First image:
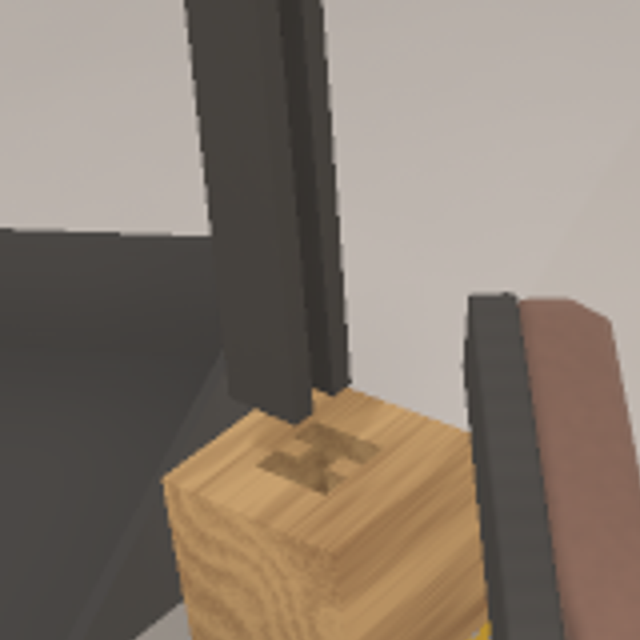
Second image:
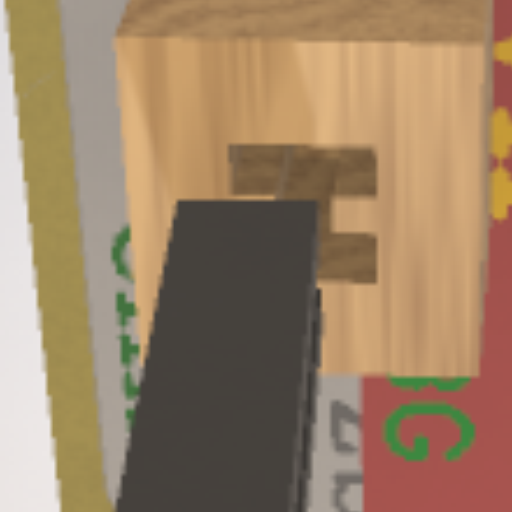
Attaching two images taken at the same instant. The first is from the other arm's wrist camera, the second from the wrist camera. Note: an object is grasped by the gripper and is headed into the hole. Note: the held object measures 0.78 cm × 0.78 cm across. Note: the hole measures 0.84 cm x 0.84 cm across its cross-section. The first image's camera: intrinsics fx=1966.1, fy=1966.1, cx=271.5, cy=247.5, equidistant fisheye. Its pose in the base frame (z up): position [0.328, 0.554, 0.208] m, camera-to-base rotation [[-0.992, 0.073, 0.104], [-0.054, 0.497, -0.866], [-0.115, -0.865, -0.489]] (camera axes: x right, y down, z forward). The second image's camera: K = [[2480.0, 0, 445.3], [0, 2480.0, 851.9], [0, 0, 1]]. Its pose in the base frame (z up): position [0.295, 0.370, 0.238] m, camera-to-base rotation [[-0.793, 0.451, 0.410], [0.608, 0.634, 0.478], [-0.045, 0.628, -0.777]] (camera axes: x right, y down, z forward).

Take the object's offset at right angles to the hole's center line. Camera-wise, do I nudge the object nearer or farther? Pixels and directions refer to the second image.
nearer

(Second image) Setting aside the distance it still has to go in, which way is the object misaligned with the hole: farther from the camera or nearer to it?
Farther

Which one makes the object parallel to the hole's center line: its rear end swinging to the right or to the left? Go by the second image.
Left

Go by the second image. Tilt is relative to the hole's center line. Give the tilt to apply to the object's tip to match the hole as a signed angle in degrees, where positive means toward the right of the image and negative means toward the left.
+3°

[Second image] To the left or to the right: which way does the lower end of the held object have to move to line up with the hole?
Right

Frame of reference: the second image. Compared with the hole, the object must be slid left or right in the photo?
Right

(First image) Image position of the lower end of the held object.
(290, 394)

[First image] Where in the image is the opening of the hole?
(319, 457)

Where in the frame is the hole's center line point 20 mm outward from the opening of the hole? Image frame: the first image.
(295, 267)

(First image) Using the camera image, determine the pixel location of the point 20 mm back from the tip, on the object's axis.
(272, 200)

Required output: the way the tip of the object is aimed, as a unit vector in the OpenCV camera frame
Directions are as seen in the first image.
[0.08, 0.85, 0.52]

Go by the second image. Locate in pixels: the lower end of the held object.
(251, 263)

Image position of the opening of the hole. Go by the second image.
(304, 214)

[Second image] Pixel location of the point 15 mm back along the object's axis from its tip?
(233, 394)

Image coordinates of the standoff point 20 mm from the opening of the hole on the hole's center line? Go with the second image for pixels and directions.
(269, 381)

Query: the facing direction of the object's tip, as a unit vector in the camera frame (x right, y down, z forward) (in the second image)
[0.00, -0.63, 0.78]

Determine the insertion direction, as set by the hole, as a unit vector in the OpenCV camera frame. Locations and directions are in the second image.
[0.05, -0.63, 0.78]

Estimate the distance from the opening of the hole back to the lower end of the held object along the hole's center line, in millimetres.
6

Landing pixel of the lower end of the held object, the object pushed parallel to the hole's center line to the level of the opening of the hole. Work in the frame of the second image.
(262, 216)

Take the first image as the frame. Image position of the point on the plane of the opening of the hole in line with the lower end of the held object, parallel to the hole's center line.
(298, 449)
